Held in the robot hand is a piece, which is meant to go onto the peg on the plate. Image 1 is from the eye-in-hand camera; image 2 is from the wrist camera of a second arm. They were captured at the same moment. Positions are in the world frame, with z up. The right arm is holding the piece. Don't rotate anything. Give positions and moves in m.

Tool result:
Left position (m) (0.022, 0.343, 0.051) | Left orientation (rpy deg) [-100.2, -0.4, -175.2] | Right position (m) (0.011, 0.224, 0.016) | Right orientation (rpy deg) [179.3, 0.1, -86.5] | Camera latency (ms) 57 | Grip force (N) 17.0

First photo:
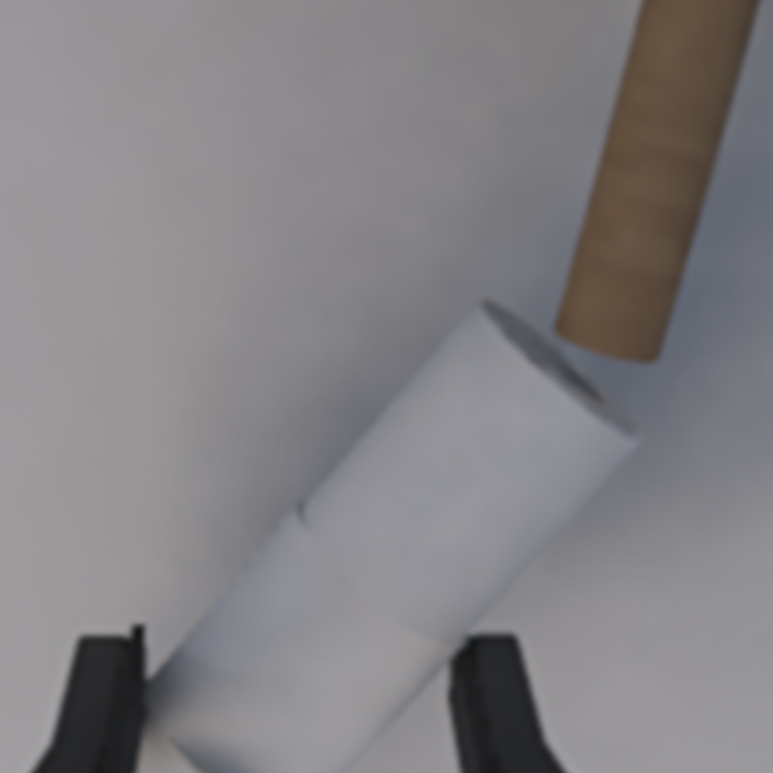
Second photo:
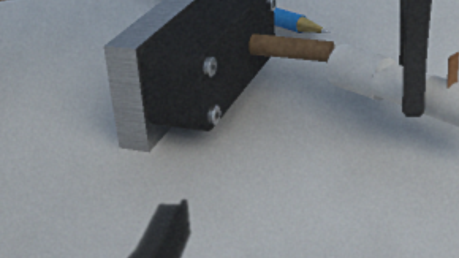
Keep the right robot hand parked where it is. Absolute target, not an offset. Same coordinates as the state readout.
(0.011, 0.224, 0.016)
